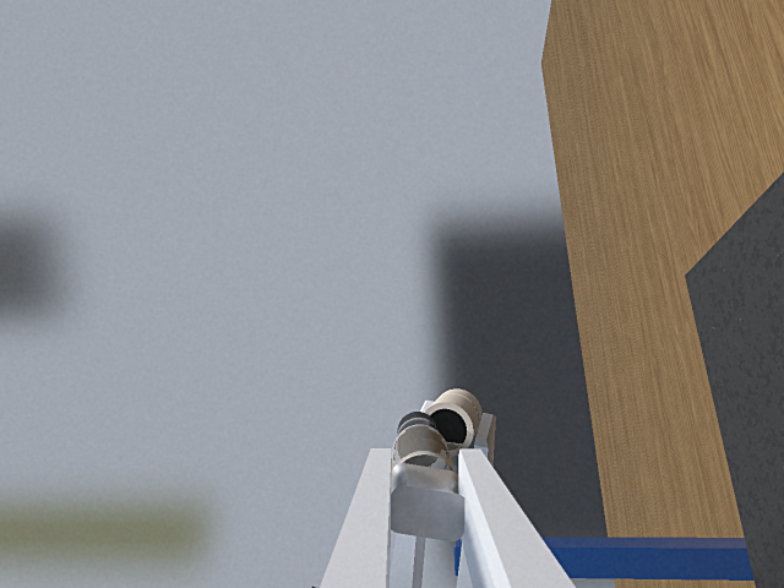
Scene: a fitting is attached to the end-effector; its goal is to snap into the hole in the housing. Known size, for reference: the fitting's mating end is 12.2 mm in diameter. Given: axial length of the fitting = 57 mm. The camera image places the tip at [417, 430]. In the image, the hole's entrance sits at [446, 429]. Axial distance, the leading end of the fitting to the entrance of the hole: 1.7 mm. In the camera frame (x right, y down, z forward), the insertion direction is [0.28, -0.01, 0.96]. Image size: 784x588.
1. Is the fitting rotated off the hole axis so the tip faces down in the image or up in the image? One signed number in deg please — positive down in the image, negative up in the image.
-1
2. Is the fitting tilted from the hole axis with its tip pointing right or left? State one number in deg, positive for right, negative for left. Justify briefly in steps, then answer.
Tip at [417, 430]
50 mm back along its center line: [425, 499]
If it were straight, that would be at [362, 490]
The difference has a component of 61.6 px right
At about 4.55 px/mm, that's 61.6 / 4.55 = 13.5 mm
Its rear end leans asin(13.5 / 50) = 16° that way, so its tip points left
So: -16
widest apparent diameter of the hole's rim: 43 px
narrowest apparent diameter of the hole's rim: 40 px
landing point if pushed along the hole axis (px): [418, 429]
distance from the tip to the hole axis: 8.5 mm
